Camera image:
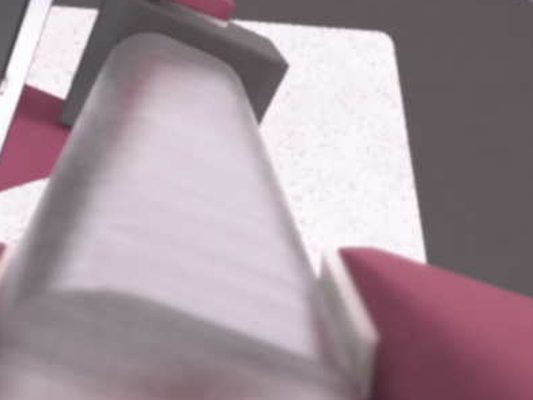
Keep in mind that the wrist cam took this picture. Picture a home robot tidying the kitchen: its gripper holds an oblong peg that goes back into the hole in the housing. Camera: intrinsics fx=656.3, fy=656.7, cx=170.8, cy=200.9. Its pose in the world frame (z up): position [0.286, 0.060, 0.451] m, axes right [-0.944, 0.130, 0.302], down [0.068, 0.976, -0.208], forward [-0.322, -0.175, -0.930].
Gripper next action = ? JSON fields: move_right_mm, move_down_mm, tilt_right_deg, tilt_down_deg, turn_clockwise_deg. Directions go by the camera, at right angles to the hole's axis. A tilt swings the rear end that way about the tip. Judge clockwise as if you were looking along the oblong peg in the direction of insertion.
{"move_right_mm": 0.1, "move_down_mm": 0.1, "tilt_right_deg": 1, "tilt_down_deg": 1, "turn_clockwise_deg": 0}

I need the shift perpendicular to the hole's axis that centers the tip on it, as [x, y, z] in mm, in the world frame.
[-0.1, 0.1, 0.0]

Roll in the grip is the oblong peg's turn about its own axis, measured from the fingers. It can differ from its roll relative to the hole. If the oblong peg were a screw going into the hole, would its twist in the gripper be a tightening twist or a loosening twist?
It would be a tightening twist of 23 degrees.

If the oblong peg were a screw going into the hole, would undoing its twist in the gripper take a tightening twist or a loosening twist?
It would take a loosening twist of 23 degrees.

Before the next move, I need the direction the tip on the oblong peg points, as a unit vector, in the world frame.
[-0.33, -0.55, -0.77]
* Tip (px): (173, 90)
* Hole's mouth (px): (174, 90)
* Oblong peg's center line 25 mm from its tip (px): (173, 116)
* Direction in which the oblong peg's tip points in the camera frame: [0.01, -0.40, 0.92]
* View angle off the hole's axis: 15°
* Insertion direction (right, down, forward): [0.00, -0.41, 0.91]
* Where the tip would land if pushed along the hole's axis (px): (173, 90)
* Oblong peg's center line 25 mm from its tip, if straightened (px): (174, 117)
